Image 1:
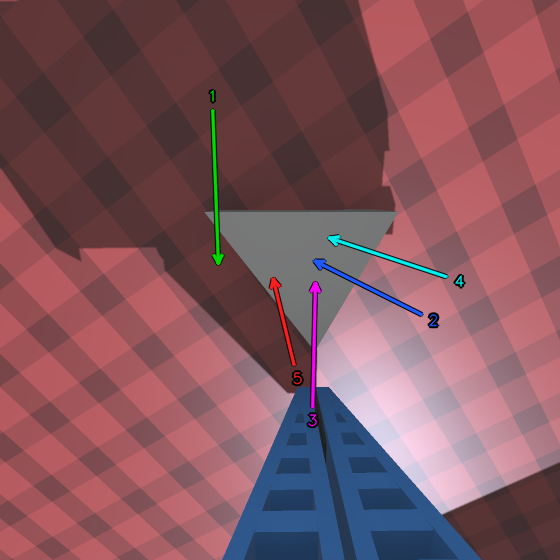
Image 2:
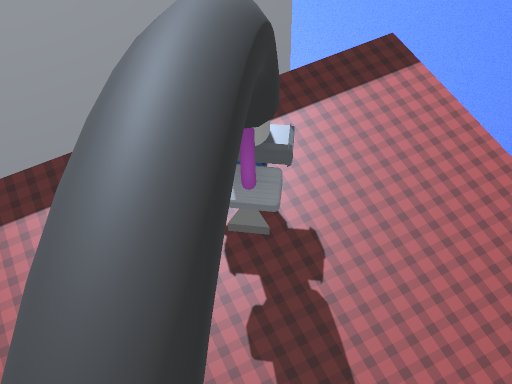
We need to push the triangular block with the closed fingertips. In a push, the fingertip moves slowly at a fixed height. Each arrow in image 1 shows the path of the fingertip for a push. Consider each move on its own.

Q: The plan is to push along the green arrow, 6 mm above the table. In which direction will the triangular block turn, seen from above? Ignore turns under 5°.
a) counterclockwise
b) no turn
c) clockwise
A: a

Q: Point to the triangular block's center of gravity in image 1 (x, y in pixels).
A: (303, 256)

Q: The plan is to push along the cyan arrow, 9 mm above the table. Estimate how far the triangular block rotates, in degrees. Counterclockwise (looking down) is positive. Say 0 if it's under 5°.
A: 30
